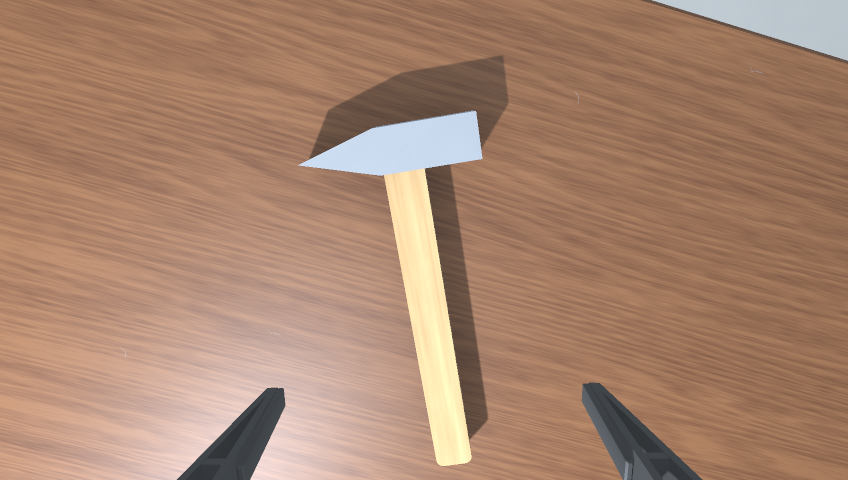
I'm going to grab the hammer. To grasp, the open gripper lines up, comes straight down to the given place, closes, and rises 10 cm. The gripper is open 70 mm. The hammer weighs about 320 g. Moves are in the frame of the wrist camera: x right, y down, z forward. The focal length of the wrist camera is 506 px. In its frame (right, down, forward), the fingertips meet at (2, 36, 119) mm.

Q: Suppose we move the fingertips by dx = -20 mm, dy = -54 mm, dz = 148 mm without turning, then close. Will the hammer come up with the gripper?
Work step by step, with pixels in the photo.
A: Open fingertips: (324, 207) and (456, 204)
Their height above the table: 6 mm
Way in: clear.
The fingers overlap it by 11 mm from their tips.
Width at the pads: 20 mm
Once gripped, the pads press on it head-on.
Weight: about 320 g
Center of mass: (409, 167), 21 mm horizontally from the middle of where it's gripped
The pads can hold that.
Answer: Yes.

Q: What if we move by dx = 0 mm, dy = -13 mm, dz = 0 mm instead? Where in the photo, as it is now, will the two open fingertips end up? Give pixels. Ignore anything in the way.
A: (285, 341) and (581, 336)

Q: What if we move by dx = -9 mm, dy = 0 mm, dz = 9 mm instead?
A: (259, 385) and (534, 381)

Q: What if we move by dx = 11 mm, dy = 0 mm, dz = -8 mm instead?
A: (326, 407) and (643, 402)

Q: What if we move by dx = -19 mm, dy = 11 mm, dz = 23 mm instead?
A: (241, 409) and (489, 406)

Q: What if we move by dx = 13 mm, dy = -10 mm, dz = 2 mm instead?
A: (343, 351) and (634, 346)

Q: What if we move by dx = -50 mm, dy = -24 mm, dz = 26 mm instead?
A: (136, 285) and (379, 281)

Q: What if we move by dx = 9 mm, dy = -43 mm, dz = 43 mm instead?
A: (350, 221) and (569, 216)
